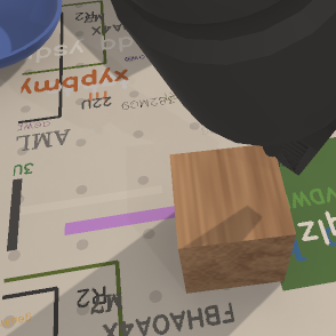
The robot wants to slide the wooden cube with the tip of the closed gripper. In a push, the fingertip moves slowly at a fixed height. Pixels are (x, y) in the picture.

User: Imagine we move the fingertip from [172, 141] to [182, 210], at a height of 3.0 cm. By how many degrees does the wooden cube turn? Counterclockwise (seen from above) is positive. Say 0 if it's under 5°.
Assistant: 40
